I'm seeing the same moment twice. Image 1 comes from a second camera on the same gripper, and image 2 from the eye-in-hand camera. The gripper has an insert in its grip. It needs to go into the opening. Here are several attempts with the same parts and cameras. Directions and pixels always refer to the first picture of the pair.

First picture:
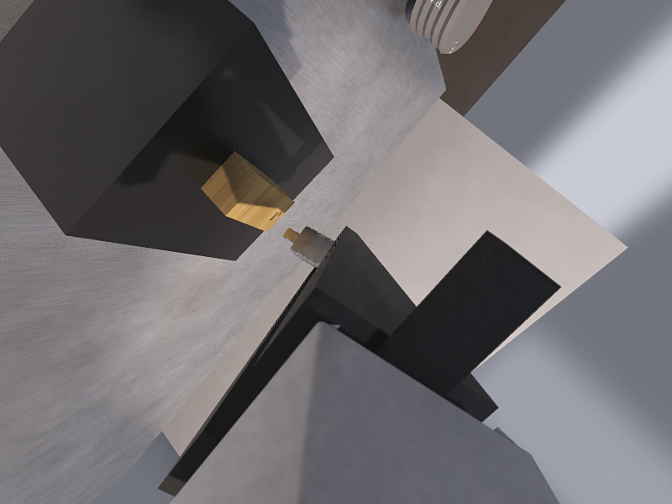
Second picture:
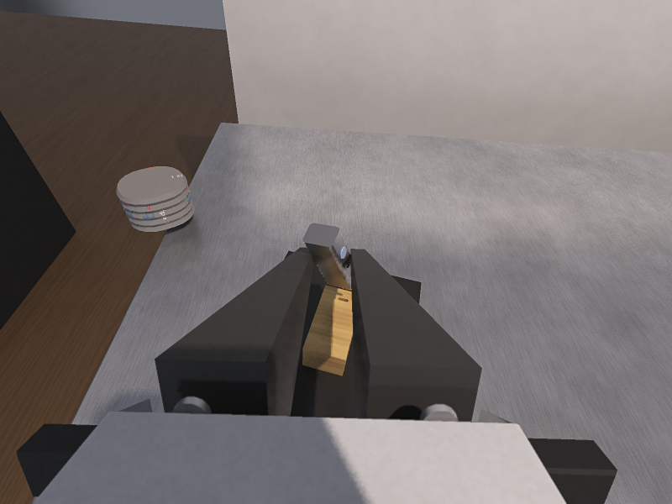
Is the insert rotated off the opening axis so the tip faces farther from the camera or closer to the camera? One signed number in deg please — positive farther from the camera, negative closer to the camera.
17

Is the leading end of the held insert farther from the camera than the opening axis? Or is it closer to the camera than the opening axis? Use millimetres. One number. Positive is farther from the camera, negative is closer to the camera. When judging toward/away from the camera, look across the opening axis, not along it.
0
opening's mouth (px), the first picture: (274,216)
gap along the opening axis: 10 mm

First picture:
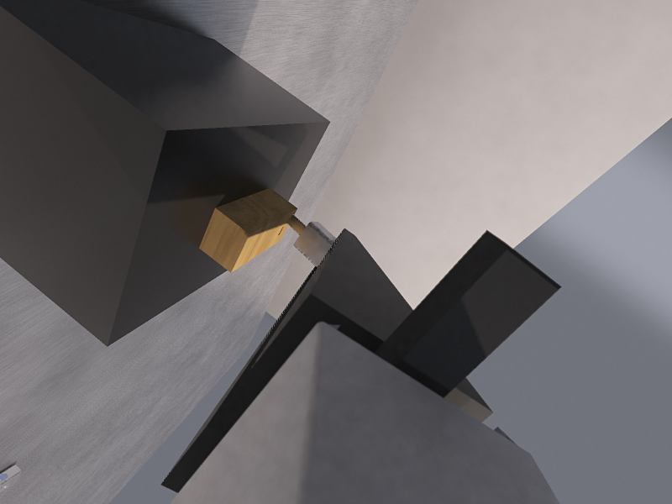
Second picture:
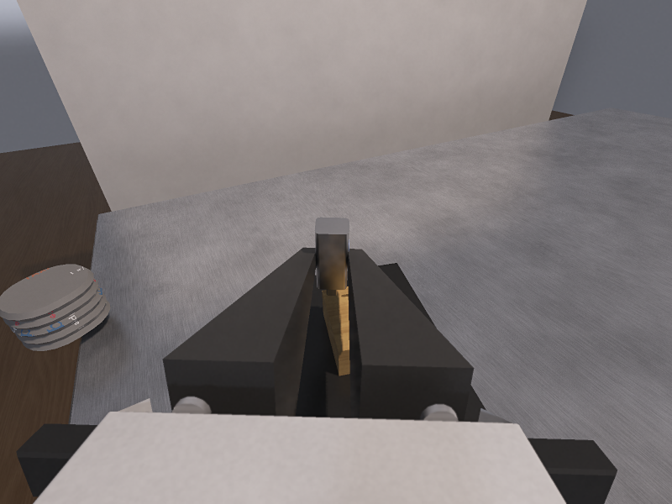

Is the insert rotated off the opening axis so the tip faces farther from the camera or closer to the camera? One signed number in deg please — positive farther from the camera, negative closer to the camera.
11

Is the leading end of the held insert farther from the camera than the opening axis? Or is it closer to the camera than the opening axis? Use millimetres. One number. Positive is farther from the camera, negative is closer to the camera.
-2
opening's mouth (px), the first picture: (280,230)
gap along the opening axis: 1 mm

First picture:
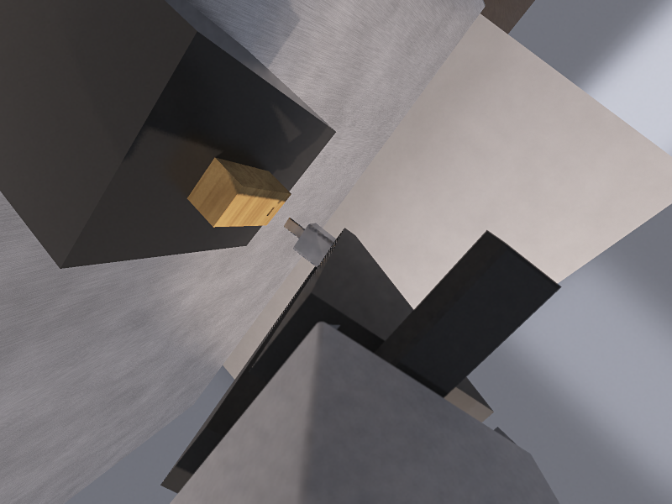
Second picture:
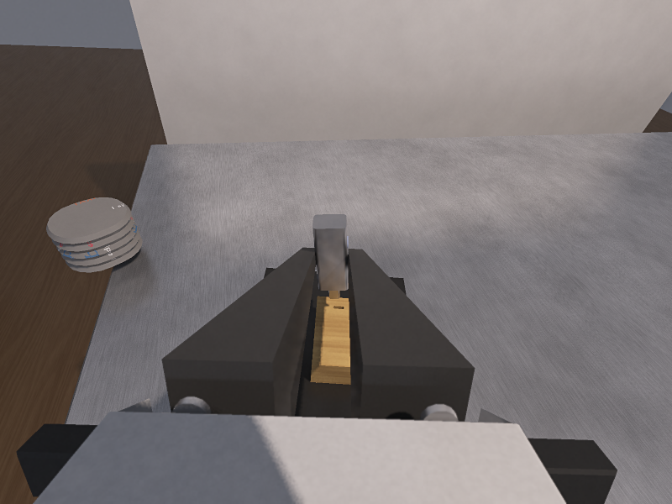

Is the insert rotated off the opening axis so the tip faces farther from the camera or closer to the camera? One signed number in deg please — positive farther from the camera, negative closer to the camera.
1

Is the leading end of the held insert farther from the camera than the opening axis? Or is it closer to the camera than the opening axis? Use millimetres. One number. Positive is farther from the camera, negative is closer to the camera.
-3
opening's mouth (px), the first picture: (270,211)
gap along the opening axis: 10 mm
